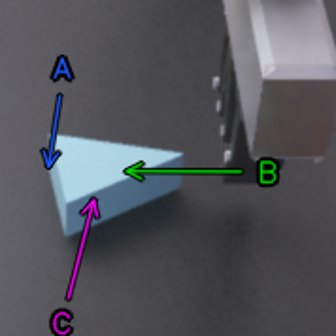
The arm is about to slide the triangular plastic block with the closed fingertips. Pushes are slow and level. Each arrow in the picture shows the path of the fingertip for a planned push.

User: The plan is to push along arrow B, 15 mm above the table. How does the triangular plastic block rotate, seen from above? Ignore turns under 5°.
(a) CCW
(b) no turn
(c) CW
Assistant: a
